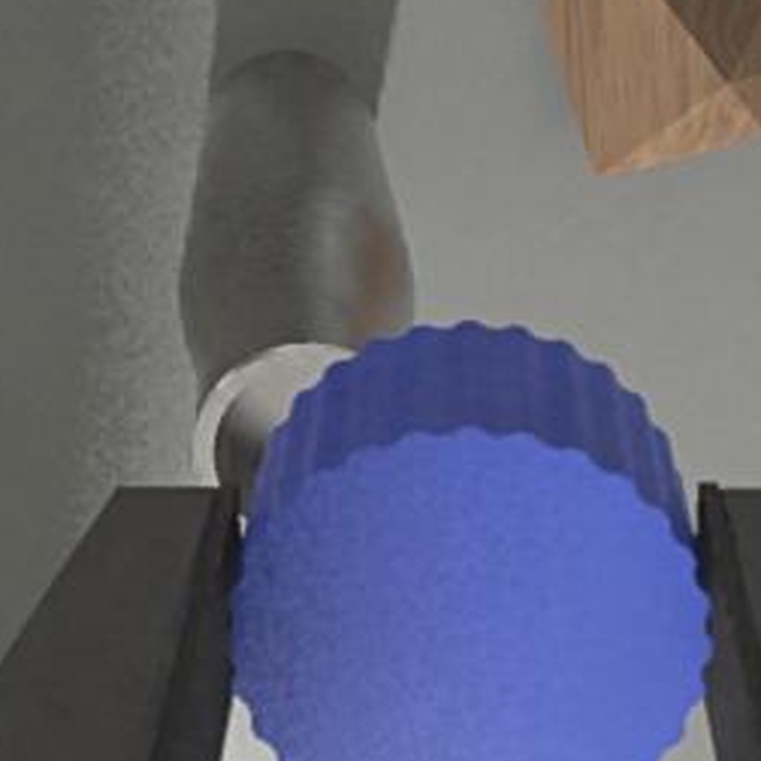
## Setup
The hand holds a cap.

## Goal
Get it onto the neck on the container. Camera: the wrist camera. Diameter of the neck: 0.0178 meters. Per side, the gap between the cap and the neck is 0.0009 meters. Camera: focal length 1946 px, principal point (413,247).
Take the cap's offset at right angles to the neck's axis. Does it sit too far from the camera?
No.
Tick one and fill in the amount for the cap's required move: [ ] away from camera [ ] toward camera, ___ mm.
Away from camera, 9.8 mm
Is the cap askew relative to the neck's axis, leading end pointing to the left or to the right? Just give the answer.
Right
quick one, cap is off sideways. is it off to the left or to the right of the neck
to the right
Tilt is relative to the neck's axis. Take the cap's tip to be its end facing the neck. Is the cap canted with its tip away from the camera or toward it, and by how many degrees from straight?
Tip toward the camera, 6°
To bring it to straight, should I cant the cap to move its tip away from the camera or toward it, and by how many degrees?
Tip away from the camera, 6°
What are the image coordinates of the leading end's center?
(468,519)
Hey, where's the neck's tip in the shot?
(306,453)
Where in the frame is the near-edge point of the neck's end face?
(289,346)
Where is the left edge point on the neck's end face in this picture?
(194,470)
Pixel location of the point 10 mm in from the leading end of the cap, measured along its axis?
(468,612)
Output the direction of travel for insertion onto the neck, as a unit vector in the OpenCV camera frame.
[-0.07, -0.25, 0.97]
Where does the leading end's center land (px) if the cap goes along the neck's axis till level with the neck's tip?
(414,316)
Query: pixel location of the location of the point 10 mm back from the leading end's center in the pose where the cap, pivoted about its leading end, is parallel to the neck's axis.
(487,592)
